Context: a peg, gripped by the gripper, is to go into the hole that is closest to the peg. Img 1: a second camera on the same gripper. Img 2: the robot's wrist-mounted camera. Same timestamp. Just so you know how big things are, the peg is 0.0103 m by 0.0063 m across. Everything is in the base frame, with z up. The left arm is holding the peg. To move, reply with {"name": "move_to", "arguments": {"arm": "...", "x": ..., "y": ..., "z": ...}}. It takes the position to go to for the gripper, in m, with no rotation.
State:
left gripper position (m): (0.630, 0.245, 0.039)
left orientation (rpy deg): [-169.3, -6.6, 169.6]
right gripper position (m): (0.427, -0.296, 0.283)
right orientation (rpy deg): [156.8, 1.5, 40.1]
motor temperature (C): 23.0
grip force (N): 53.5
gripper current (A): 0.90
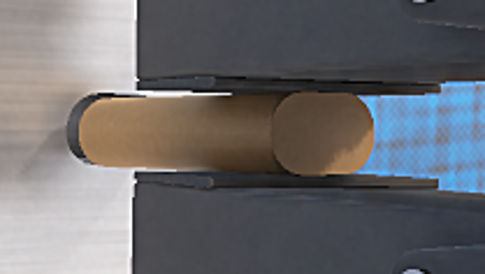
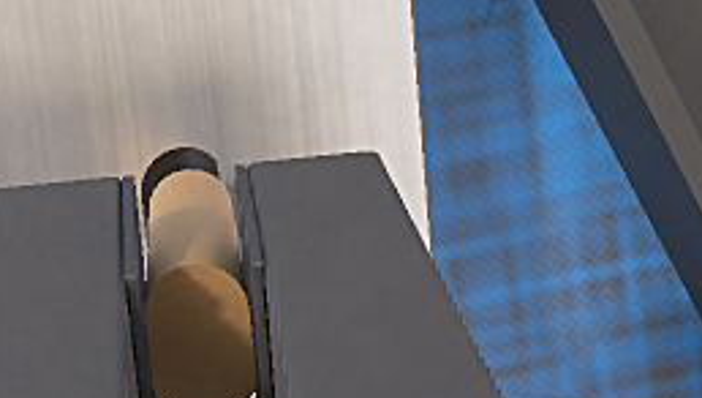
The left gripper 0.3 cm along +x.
{"name": "move_to", "arguments": {"arm": "left", "x": 0.633, "y": 0.245, "z": 0.039}}
